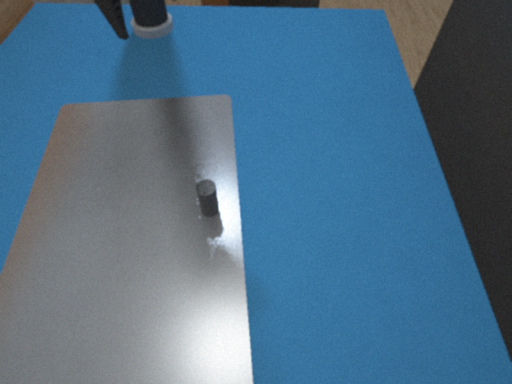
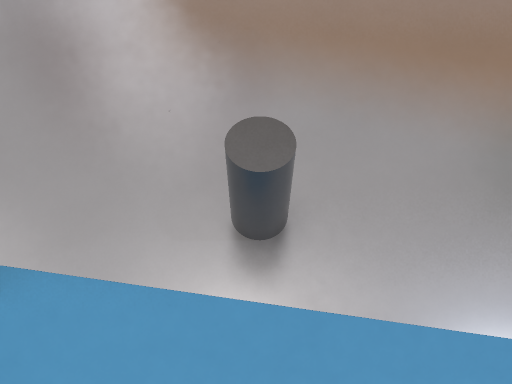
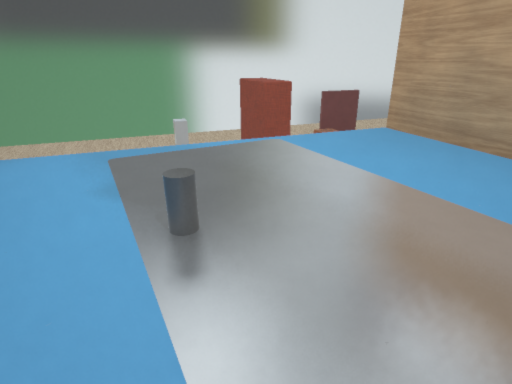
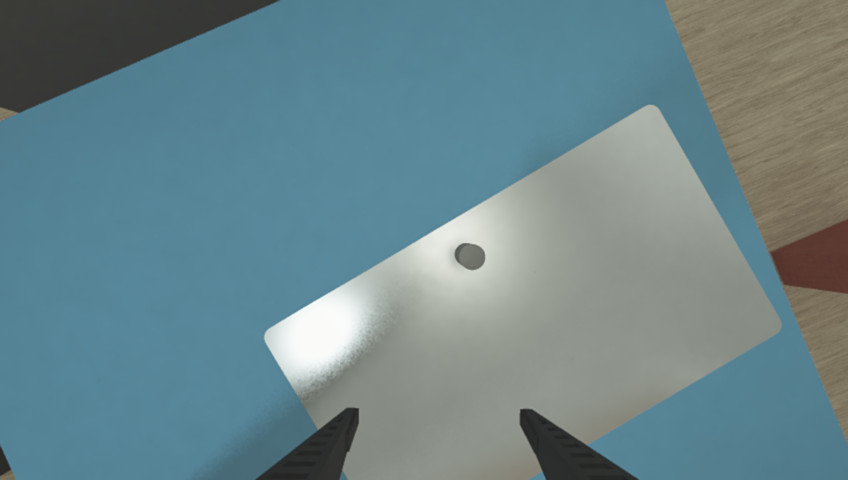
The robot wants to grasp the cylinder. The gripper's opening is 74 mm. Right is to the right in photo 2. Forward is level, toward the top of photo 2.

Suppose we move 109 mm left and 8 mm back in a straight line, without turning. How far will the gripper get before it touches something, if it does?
All the way
